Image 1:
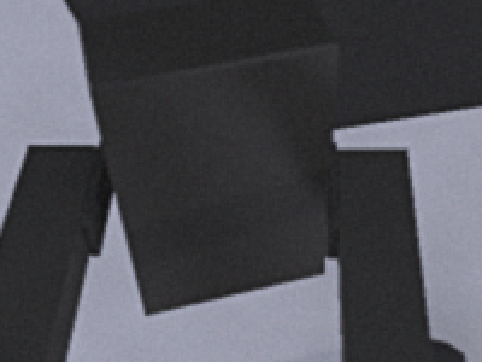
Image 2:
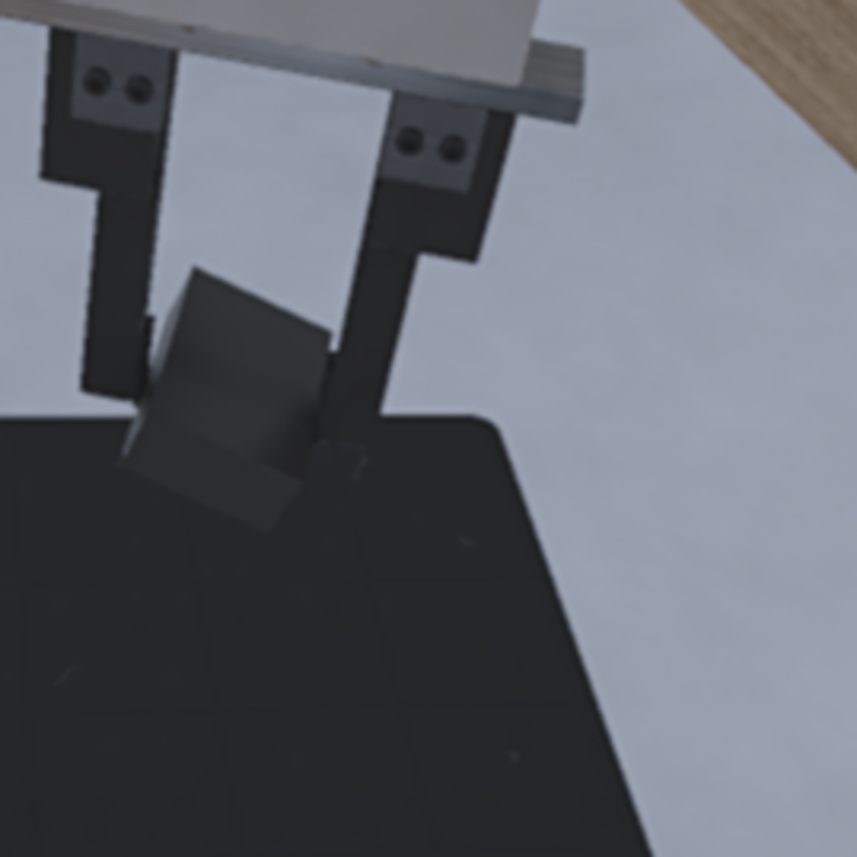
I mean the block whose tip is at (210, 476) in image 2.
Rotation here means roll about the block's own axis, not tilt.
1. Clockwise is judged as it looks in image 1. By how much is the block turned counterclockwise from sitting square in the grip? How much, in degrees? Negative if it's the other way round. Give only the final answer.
17
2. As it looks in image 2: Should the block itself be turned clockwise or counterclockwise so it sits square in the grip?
Counterclockwise
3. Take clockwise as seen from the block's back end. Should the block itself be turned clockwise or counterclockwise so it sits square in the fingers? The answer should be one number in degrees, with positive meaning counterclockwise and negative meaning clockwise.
-17
